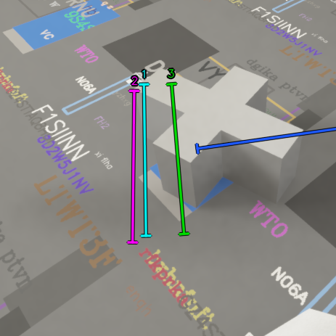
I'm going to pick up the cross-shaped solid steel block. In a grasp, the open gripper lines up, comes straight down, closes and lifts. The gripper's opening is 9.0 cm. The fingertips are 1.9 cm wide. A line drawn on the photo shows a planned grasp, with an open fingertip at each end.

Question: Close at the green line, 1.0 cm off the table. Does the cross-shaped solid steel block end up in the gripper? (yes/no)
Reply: yes
